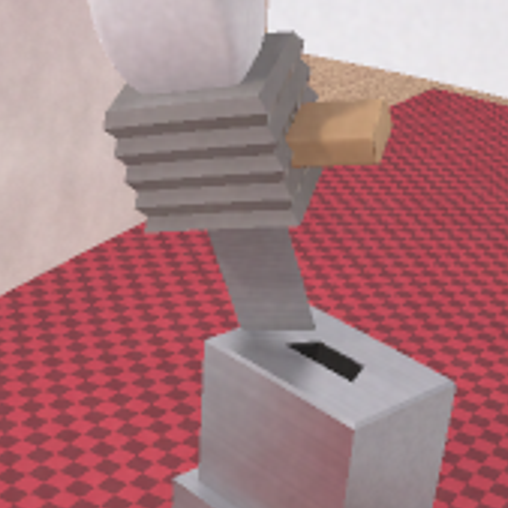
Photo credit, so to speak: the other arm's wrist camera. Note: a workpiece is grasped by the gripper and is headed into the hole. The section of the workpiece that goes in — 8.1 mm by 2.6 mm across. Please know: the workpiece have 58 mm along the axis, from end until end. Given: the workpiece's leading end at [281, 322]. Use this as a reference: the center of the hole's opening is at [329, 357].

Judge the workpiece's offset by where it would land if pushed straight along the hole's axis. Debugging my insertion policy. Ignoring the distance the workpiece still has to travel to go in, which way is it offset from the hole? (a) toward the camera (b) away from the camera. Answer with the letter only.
b

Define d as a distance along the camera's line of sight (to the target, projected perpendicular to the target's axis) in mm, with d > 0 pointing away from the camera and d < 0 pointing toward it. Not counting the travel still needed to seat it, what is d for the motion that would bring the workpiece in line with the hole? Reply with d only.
-4

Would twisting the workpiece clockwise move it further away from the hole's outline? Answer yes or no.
No

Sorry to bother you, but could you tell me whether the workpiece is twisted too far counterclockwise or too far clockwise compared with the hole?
Counterclockwise

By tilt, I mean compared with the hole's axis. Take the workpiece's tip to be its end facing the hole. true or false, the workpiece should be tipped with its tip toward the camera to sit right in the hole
true

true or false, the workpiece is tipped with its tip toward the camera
false

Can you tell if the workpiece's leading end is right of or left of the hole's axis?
Left

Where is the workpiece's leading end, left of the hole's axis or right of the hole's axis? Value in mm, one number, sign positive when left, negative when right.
5

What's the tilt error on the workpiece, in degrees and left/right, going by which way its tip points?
16° right

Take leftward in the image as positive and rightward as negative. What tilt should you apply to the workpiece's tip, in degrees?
16°

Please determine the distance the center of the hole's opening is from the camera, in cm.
11.1 cm

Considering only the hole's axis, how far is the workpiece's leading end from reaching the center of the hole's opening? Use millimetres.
1 mm

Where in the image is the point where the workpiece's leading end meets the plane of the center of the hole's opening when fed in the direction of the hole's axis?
[280, 334]

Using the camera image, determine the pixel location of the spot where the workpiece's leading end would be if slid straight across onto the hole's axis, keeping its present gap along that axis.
[330, 345]

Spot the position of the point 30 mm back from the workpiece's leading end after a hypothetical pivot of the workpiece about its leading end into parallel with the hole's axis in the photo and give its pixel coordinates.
[302, 34]
